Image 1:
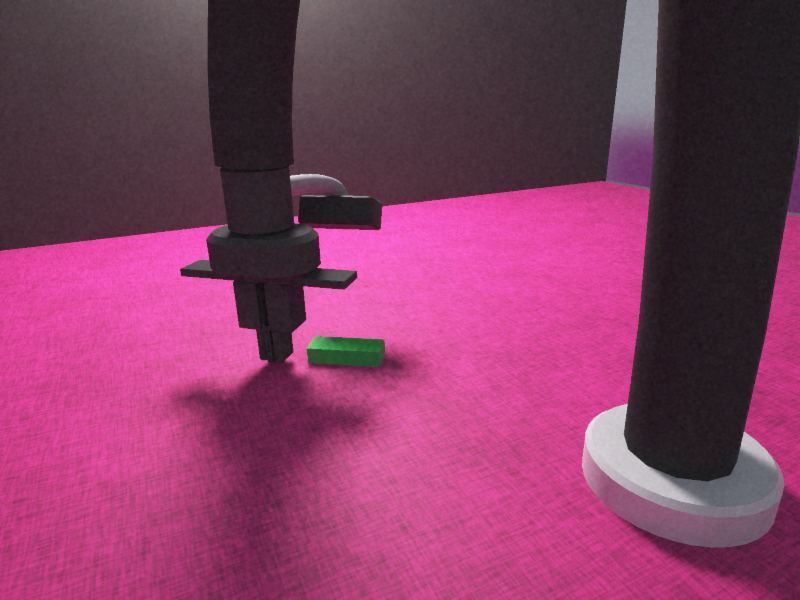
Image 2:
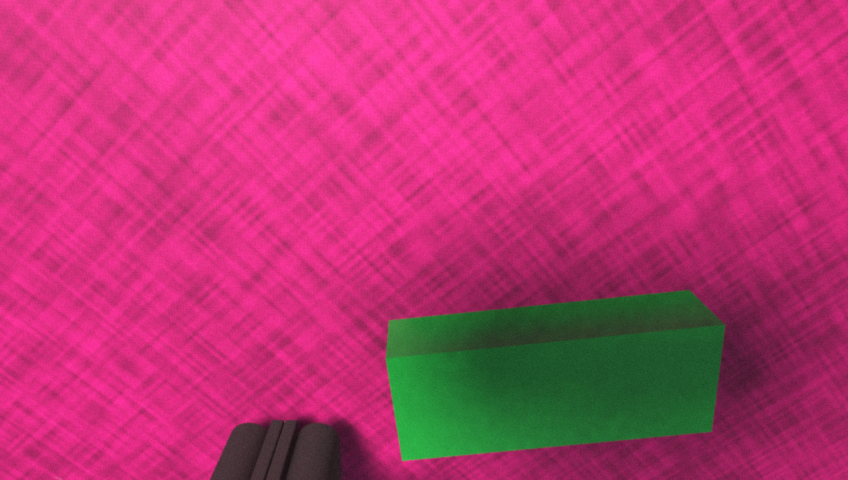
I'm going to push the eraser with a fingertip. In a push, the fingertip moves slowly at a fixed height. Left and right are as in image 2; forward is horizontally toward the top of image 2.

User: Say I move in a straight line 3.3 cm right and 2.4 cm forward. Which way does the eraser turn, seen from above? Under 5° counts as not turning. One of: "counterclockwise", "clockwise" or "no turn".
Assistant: clockwise
